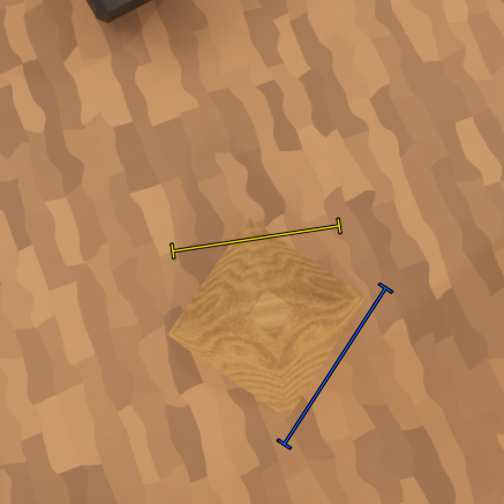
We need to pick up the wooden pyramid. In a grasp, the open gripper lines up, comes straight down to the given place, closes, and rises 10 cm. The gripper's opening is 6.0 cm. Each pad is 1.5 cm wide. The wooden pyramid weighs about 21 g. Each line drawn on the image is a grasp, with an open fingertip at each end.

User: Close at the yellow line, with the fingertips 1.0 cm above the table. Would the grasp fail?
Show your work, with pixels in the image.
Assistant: Open fingertips: (172, 251) and (339, 225)
Way in: clear.
The fingers overlap it by 0.8 cm from their tips.
They meet a corner or a slope.
That's too steep for friction to hold.
Answer: Yes
